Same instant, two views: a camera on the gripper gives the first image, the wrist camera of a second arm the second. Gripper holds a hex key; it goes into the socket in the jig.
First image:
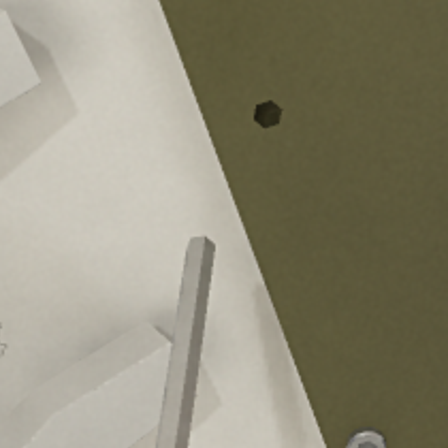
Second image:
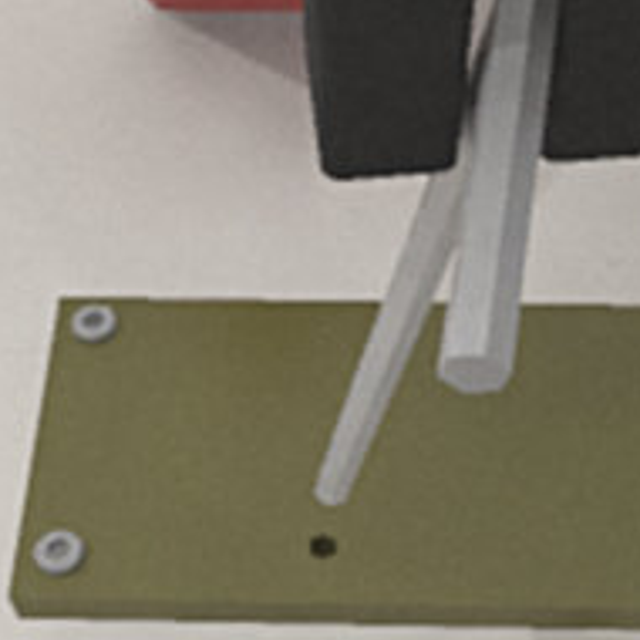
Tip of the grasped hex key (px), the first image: (201,245)
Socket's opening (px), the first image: (267,114)
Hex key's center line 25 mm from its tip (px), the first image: (176,415)
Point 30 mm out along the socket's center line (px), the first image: (279,230)
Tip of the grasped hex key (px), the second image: (330,491)
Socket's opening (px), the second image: (322,547)
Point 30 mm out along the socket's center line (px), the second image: (317,379)
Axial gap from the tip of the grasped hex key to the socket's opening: 24.9 mm
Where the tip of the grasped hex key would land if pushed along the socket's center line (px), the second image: (332,616)
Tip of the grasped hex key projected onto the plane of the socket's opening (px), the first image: (200,149)
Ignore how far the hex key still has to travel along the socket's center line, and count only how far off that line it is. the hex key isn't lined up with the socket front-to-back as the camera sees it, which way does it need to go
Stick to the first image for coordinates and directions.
forward, toward the camera
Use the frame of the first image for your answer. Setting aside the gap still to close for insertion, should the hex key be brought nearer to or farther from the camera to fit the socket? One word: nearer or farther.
nearer
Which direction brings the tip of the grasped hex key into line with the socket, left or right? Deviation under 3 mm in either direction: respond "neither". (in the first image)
Right
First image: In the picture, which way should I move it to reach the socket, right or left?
right
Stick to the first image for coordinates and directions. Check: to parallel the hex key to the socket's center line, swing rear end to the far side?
No
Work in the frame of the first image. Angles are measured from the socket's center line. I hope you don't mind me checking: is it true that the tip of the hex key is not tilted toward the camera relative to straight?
No
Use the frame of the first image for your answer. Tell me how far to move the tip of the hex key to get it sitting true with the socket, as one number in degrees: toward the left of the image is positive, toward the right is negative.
7°
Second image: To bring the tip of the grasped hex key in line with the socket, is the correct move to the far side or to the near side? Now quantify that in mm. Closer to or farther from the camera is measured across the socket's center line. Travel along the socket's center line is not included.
Far side, 9.2 mm
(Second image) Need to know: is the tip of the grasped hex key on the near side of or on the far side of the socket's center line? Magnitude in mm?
Near side, 9.2 mm
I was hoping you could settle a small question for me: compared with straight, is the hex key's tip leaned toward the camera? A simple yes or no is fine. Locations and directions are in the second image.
No
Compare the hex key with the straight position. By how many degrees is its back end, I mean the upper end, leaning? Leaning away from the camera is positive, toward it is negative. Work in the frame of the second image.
-11°
